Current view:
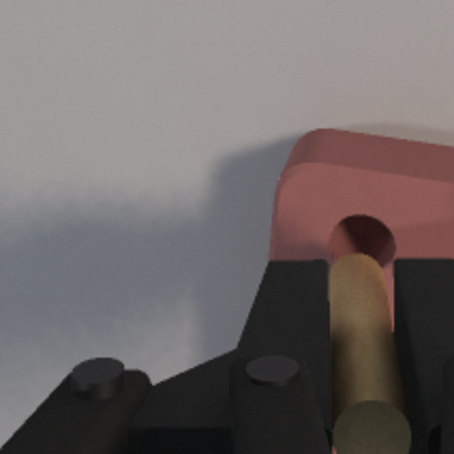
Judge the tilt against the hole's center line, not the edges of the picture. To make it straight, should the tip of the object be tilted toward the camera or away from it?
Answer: The tip should be tilted 10° toward the camera.
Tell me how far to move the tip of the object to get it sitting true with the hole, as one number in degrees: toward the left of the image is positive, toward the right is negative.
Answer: -7°
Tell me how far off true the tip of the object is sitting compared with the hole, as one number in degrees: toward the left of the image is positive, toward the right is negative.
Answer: 7°
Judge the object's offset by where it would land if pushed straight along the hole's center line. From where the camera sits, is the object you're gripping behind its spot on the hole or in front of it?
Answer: Behind
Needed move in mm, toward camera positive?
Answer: 1.2 mm
